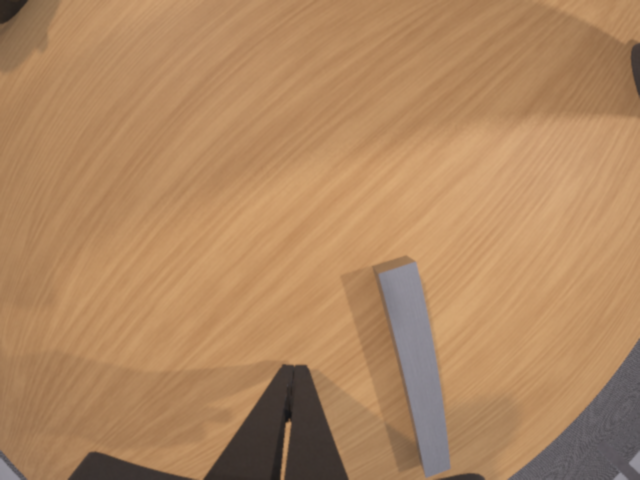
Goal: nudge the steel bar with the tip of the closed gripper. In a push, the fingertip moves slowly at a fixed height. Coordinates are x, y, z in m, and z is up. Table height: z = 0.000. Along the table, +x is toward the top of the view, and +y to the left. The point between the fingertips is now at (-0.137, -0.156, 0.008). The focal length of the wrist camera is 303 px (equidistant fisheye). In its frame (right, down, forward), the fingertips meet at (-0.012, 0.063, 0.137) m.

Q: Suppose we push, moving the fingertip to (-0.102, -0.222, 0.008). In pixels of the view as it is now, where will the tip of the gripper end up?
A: (434, 298)

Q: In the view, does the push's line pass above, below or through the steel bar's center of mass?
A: Above it

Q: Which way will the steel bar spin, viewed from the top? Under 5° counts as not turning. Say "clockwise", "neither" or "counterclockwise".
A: clockwise
